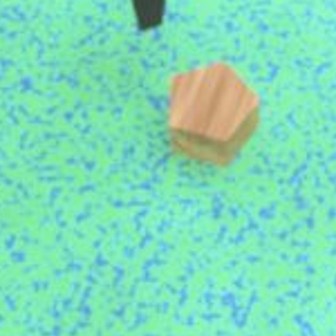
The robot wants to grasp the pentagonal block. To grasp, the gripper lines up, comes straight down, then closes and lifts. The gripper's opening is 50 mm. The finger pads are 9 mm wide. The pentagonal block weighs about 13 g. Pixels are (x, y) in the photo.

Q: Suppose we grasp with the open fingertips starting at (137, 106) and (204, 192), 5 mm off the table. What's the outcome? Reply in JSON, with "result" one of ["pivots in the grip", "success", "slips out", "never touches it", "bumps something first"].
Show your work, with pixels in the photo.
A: Way in: clear.
The fingers overlap it by 17 mm from their tips.
They meet a corner or a slope.
That's too steep for friction to hold.
Answer: {"result": "slips out"}
